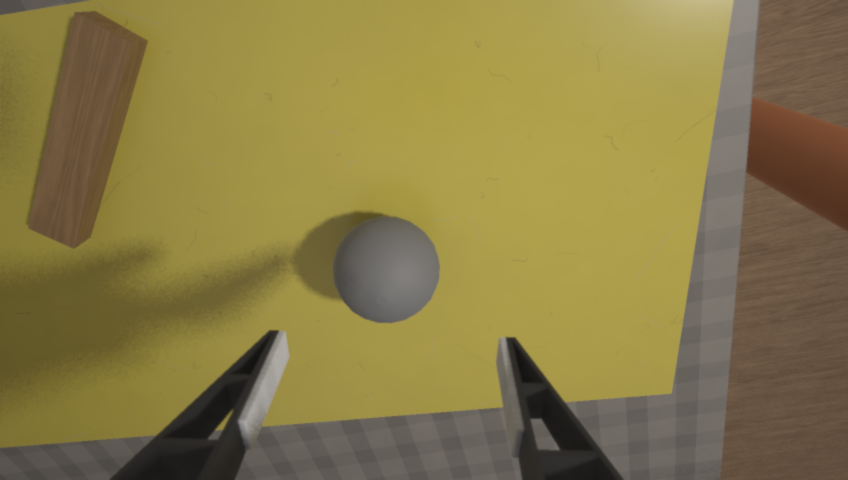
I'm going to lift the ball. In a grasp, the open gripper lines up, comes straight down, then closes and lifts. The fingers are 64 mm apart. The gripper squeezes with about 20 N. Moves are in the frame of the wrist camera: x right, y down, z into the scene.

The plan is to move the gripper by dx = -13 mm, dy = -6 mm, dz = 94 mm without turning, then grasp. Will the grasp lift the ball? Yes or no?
No
